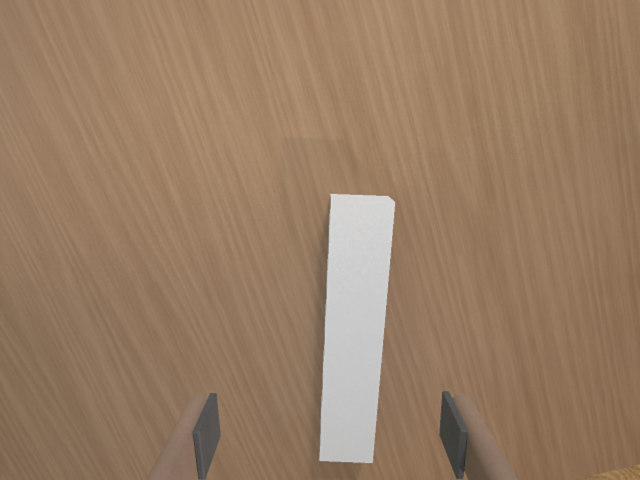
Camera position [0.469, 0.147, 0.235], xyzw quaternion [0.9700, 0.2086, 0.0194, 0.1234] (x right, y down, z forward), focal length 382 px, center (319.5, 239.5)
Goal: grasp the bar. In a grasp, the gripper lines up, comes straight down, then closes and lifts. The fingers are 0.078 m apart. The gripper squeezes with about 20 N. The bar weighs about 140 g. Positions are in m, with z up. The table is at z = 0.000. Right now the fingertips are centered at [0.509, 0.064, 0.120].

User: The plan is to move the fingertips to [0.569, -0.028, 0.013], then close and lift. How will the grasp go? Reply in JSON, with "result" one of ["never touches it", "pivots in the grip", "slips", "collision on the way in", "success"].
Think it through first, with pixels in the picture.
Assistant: Open fingertips: [295, 442] and [408, 441]
Their height above the table: 0.013 m
Way in: clear.
The fingers overlap it by 0.011 m from their tips.
Width at the pads: 0.035 m
Once gripped, the pads press on it head-on.
Weight: about 140 g
Center of mass: [352, 334], 0.082 m horizontally from the middle of where it's gripped
The pads can hold that.
Answer: {"result": "success"}

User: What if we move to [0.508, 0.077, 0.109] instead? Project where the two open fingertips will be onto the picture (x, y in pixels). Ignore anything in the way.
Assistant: [238, 365] and [448, 363]

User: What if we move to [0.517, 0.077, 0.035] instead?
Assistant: [281, 296] and [421, 295]
